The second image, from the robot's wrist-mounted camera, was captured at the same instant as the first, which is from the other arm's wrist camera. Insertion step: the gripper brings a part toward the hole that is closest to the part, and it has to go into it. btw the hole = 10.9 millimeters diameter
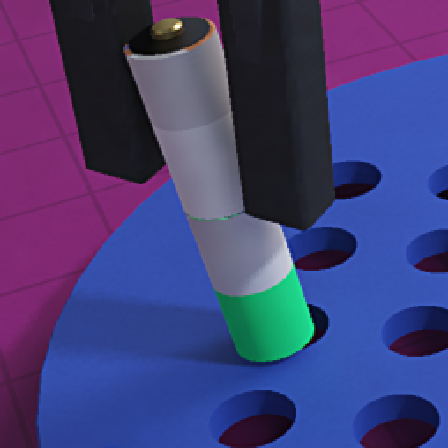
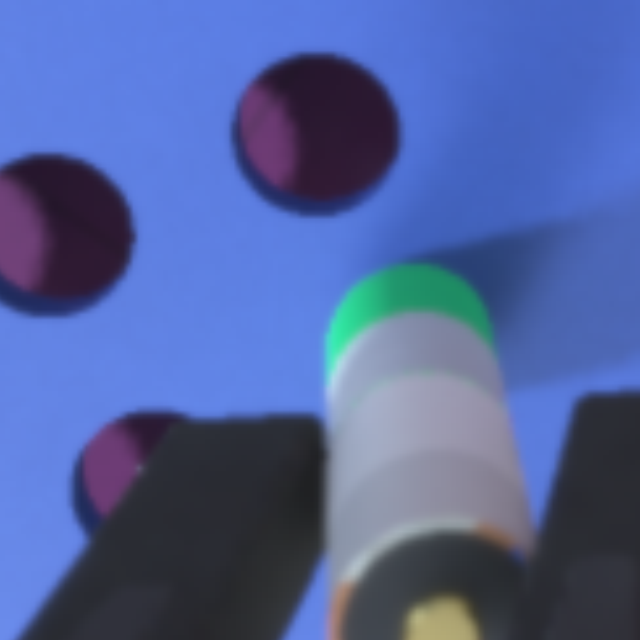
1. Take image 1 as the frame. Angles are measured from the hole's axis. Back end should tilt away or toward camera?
toward

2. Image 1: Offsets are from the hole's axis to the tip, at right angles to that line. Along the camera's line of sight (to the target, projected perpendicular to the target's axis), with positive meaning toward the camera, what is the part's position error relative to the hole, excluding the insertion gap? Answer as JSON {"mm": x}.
{"mm": 2.8}

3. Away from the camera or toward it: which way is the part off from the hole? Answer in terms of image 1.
toward

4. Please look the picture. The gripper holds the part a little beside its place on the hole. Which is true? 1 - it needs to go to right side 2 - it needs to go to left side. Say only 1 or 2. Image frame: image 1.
1

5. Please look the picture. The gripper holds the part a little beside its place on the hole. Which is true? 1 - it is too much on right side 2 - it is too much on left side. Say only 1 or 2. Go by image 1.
2

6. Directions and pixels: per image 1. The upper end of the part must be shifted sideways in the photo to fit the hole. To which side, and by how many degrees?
Right, 5°

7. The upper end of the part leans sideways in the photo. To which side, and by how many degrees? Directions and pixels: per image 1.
Left, 5°
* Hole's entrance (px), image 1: (288, 327)
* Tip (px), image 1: (275, 339)
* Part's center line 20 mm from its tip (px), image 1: (231, 212)
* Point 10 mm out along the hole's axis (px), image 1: (275, 267)
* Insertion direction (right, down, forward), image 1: [0.05, 0.76, 0.65]
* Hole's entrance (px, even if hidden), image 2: (417, 388)
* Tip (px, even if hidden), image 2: (409, 340)
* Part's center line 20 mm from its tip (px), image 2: (421, 448)
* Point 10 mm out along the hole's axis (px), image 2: (406, 444)
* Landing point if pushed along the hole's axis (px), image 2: (410, 337)
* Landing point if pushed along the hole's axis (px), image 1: (276, 342)

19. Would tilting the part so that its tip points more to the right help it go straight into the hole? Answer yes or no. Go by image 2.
yes

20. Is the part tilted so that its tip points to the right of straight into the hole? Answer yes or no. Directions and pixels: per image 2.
no
